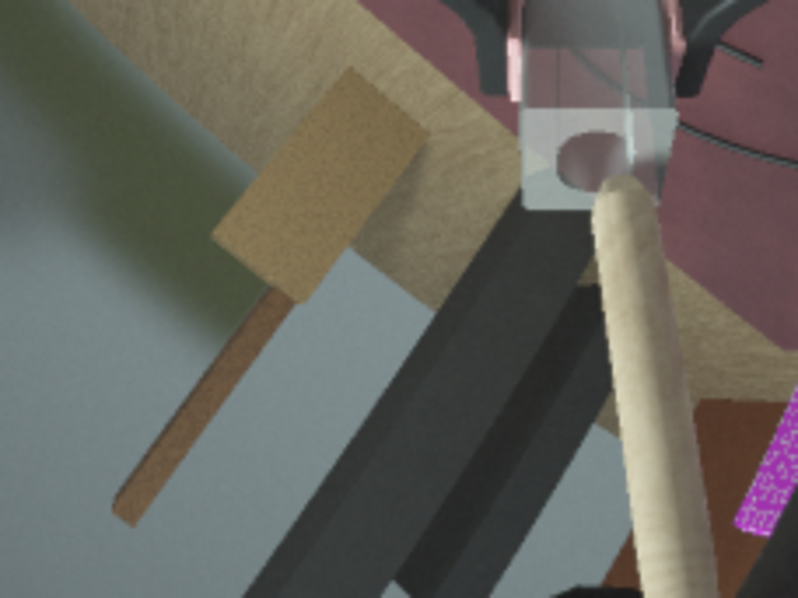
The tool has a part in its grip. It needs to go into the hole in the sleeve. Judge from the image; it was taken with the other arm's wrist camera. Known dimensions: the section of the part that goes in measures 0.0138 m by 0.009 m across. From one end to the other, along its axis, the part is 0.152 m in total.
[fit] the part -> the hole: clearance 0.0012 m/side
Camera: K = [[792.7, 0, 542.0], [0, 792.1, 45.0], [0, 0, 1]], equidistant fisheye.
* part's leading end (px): (618, 187)
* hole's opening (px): (595, 163)
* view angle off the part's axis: 62°
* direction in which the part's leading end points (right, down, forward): [-0.09, -0.78, 0.62]
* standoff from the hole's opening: 0.001 m
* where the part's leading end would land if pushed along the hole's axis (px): (618, 179)
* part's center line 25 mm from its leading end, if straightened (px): (627, 340)
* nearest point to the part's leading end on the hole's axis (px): (595, 171)
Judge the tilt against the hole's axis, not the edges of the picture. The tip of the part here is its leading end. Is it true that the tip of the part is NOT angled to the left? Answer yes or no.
no
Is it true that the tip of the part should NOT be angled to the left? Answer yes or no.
yes
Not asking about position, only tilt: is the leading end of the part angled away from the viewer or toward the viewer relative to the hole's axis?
toward
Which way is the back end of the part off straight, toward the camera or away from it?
Away from the camera, by 4°.
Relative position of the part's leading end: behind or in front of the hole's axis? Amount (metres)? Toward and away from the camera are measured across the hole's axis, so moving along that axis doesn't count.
0.005 m behind
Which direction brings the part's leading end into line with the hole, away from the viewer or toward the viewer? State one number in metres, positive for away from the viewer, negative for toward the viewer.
-0.005
